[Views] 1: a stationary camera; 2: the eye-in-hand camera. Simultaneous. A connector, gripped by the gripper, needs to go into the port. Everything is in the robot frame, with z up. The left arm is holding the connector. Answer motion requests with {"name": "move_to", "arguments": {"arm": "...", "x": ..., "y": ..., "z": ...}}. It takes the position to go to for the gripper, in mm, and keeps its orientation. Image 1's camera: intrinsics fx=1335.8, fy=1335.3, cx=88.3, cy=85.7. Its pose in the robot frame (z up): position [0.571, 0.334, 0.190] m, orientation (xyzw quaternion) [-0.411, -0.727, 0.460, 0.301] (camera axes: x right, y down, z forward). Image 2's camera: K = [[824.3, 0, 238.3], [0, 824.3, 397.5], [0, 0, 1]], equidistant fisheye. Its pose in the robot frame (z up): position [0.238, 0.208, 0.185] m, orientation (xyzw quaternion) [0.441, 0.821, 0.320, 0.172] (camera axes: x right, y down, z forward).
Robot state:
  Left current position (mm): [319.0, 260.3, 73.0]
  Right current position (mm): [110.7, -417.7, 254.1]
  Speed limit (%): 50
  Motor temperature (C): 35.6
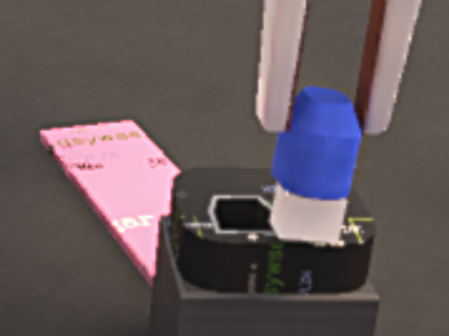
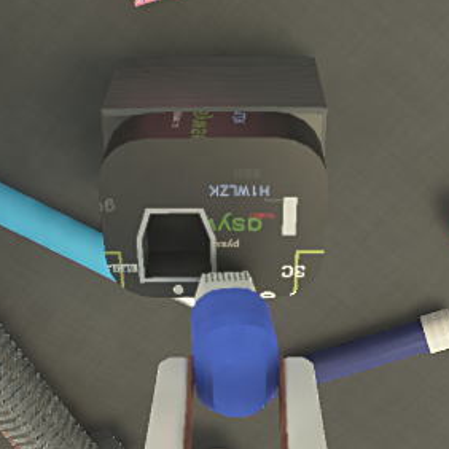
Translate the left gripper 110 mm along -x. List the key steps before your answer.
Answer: Now at [319.0, 260.3, 73.0]
Move by [-110.0, 0.0, 0.0]
x: 319.0 - 110.0 = 209.0
y: 260.3 + 0.0 = 260.3
z: 73.0 + 0.0 = 73.0
=> {"name": "move_to", "arguments": {"arm": "left", "x": 209.0, "y": 260.3, "z": 73.0}}
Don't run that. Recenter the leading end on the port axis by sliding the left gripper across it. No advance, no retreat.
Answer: {"name": "move_to", "arguments": {"arm": "left", "x": 314.5, "y": 245.6, "z": 73.0}}
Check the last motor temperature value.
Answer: 35.6 C
